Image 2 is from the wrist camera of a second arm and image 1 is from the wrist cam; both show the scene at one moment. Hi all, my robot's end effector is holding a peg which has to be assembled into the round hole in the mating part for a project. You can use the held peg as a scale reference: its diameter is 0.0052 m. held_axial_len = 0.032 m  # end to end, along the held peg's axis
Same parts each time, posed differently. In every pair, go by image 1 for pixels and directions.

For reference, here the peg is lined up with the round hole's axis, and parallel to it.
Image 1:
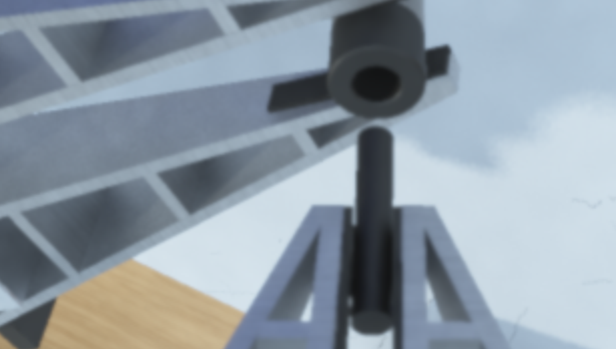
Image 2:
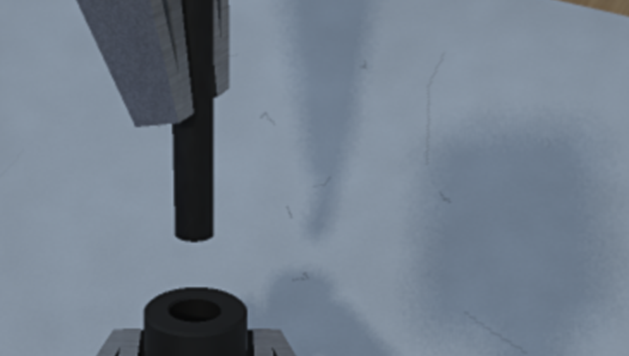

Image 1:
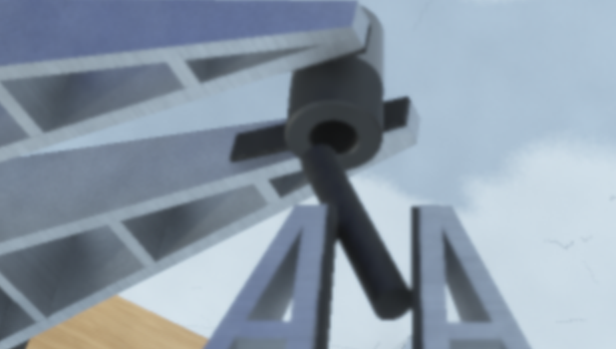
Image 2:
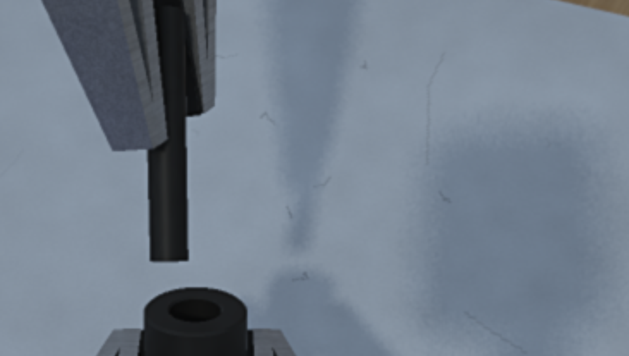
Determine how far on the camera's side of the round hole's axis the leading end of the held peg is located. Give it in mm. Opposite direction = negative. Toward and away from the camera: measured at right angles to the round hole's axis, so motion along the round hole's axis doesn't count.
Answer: +2.8
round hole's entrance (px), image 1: (333,138)
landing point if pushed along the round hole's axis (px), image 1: (320,124)
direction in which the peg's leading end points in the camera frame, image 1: [-0.32, -0.59, 0.74]
